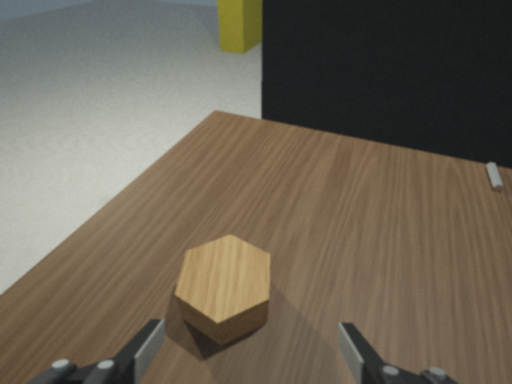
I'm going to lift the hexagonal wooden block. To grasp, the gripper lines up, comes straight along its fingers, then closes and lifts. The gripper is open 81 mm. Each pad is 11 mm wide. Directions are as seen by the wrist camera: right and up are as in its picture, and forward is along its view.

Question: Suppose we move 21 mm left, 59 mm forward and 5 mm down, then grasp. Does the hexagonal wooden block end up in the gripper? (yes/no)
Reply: no

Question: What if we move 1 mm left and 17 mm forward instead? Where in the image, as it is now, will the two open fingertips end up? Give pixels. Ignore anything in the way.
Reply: (172, 315) and (327, 318)

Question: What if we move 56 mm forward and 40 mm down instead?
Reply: (189, 354) and (315, 356)
